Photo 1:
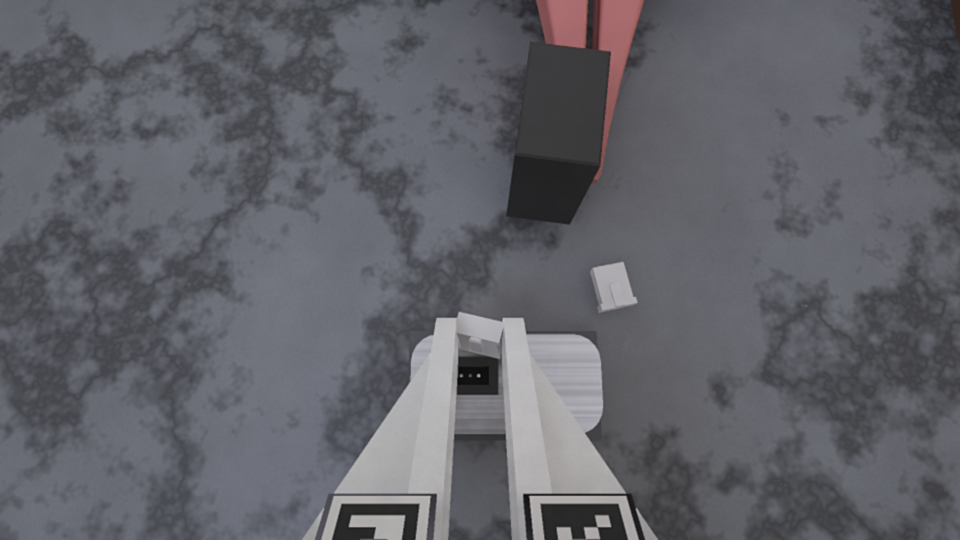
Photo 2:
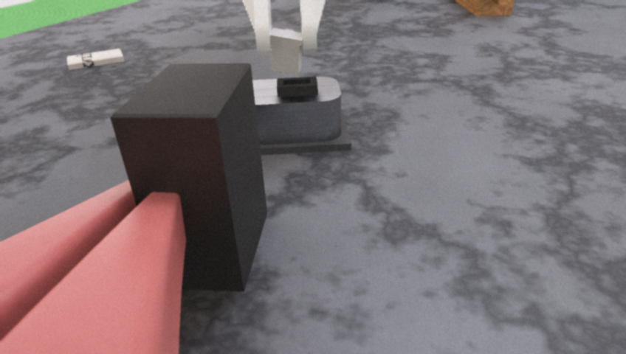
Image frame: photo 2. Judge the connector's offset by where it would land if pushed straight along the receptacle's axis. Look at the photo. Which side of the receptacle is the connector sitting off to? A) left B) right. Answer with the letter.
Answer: A
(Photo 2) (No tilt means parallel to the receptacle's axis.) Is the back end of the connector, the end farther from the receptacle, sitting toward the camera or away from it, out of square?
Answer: Toward the camera
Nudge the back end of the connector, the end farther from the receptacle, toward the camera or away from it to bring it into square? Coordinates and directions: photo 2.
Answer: Away from it
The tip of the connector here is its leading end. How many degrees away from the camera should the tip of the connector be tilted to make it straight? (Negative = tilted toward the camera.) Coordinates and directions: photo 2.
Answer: -14°
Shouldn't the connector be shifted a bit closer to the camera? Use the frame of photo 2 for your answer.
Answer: No
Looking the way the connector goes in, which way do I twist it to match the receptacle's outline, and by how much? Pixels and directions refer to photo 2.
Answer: Counterclockwise, 15°
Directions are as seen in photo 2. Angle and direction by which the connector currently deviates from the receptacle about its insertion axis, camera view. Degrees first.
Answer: 15° clockwise
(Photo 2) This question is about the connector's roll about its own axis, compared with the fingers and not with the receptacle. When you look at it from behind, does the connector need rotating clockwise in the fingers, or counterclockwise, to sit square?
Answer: counterclockwise
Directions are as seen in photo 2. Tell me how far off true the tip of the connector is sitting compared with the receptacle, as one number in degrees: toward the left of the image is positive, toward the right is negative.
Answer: 5°
